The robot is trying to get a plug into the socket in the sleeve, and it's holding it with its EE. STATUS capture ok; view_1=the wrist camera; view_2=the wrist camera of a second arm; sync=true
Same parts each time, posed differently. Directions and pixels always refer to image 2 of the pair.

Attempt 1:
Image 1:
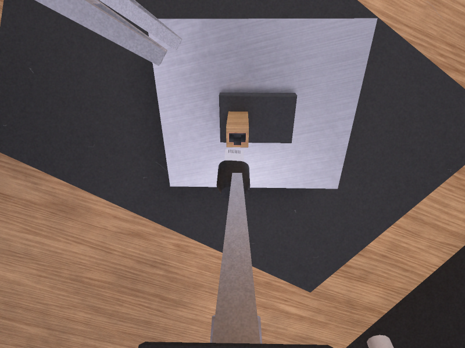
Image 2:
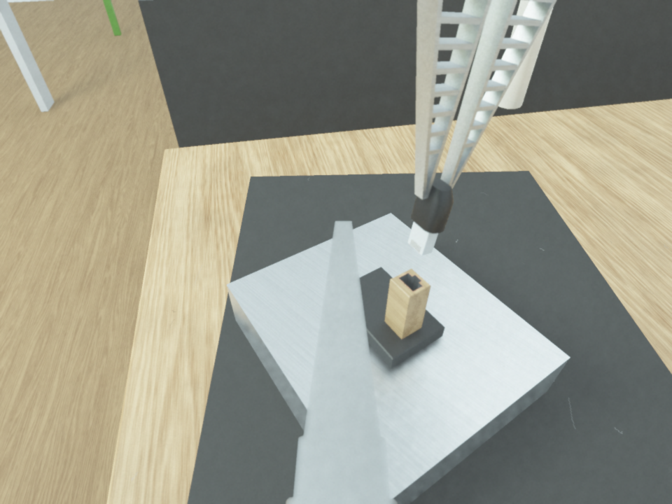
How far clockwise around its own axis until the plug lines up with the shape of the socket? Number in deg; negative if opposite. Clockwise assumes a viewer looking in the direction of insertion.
-4
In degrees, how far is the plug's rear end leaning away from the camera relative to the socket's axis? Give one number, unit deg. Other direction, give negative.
7
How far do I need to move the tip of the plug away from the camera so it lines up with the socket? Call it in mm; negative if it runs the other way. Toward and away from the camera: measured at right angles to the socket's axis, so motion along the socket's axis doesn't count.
1.1

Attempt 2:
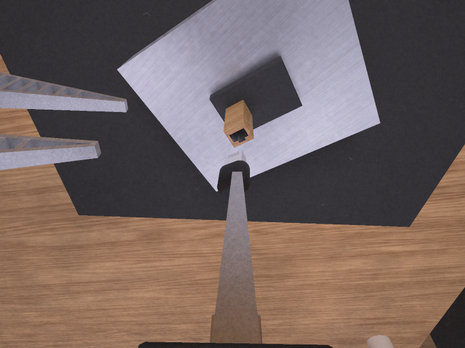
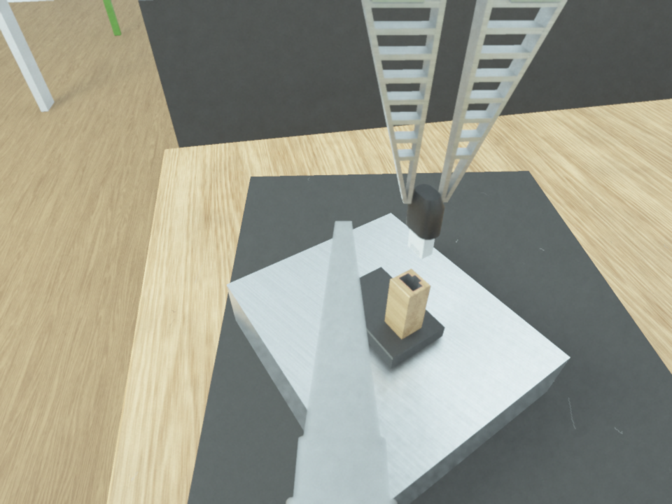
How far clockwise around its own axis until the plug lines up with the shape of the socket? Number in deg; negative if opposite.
-4
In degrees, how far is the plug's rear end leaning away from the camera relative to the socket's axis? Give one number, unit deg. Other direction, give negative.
-3
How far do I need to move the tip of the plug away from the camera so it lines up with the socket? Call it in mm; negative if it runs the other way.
1.2

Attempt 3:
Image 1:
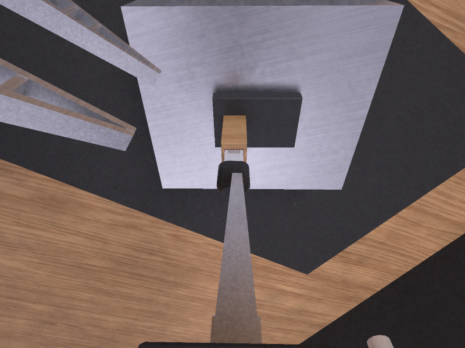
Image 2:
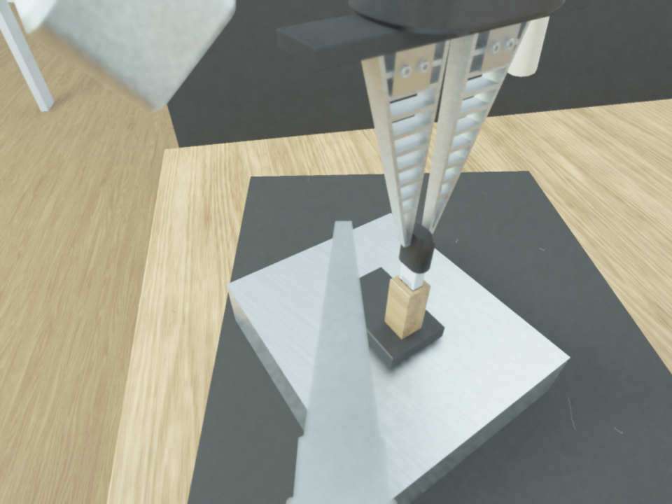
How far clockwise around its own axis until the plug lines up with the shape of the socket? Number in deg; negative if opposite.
0
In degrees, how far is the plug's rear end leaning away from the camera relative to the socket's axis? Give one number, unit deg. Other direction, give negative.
0
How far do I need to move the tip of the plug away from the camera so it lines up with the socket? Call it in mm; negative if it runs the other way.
0.0

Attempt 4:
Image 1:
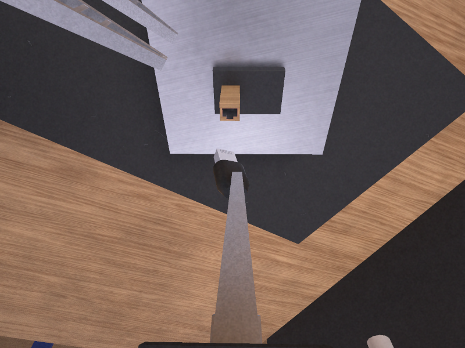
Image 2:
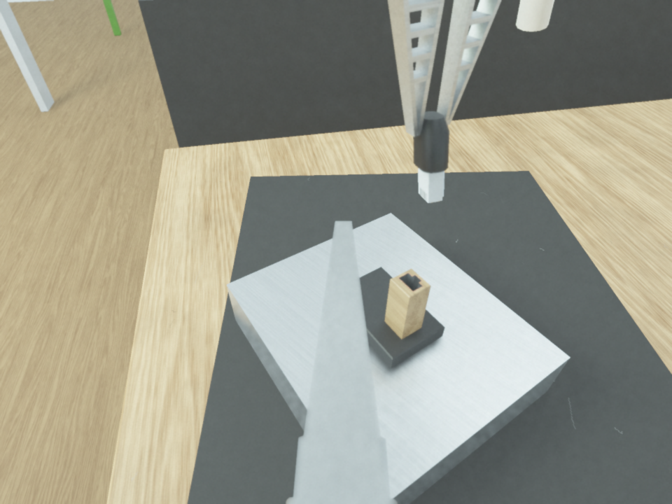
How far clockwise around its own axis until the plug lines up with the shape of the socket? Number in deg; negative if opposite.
-21
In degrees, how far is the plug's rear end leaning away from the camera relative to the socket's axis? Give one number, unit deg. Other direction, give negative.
9
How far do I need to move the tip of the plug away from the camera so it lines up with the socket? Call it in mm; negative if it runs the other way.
1.6

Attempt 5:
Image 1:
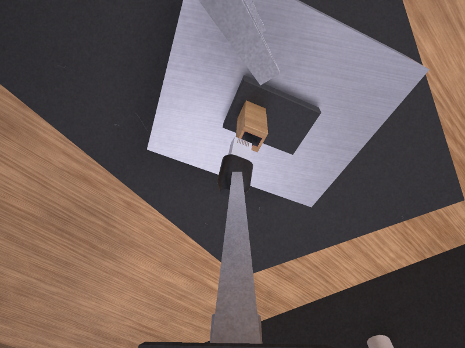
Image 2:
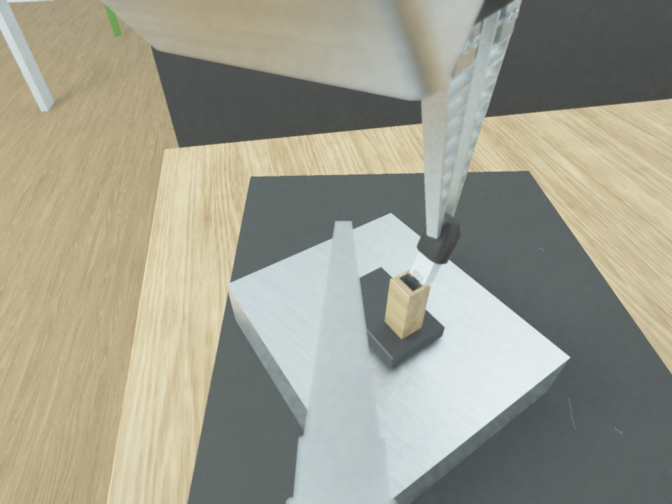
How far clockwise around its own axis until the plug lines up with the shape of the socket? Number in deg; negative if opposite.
-2
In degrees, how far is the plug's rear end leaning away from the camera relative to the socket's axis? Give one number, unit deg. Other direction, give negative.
16
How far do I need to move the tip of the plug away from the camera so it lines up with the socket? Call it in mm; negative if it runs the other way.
4.5

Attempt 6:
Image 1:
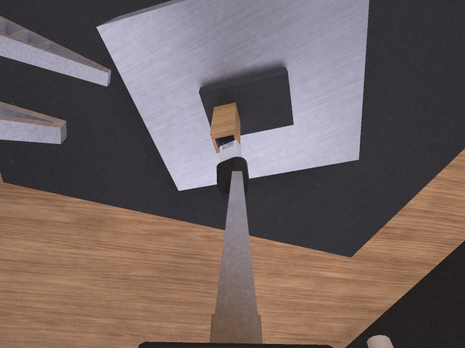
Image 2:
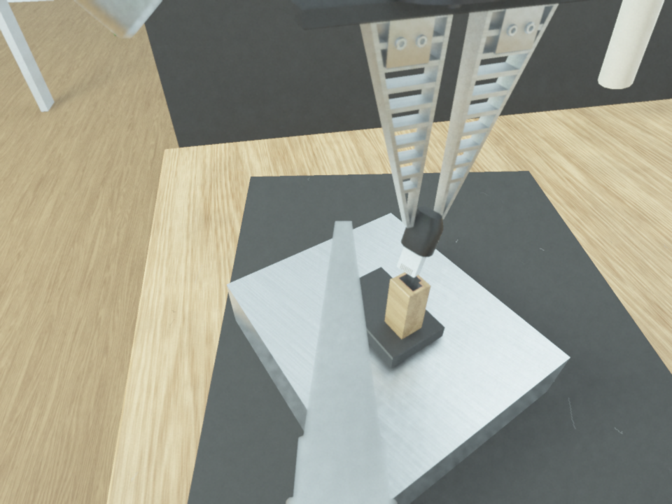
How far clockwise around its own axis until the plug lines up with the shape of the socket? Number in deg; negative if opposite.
15
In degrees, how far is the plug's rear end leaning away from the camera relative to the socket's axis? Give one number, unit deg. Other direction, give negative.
12
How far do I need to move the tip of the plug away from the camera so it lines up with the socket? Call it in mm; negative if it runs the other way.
-2.4
